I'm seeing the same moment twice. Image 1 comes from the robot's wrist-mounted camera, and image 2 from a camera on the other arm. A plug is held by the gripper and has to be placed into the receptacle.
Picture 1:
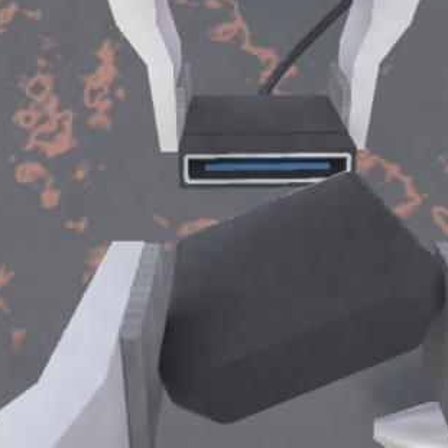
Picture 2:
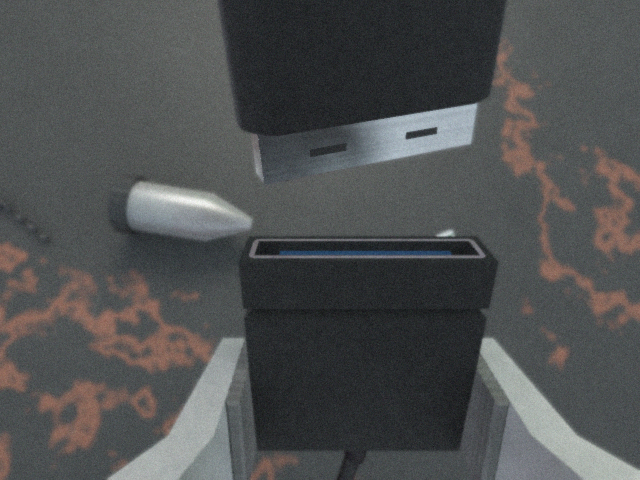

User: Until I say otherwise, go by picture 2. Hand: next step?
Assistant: Tilt the plug's rear end 7.8° away from the viewer, pivoting on its leading end. Turn it 21.1° clockwise, as seen from its rear end. Move the plug 4 mm toward the viewer. Then push it straight in.
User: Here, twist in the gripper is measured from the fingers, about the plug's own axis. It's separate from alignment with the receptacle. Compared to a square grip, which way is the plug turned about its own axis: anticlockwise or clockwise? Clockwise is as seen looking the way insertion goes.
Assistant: anticlockwise
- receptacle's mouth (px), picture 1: (267, 168)
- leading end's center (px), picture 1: (269, 212)
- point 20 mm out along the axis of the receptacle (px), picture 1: (273, 212)
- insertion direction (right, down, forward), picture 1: [-0.02, -0.28, 0.96]
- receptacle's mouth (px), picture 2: (365, 248)
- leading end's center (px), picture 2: (368, 158)
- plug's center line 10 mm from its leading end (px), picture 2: (370, 90)
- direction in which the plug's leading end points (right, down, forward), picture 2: [0.04, 0.85, 0.53]
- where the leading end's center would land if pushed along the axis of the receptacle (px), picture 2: (364, 238)
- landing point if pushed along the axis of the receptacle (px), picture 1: (266, 183)
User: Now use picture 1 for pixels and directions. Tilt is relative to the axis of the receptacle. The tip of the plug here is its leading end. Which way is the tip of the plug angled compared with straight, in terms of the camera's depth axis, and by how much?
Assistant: Away from the camera, 7.2°
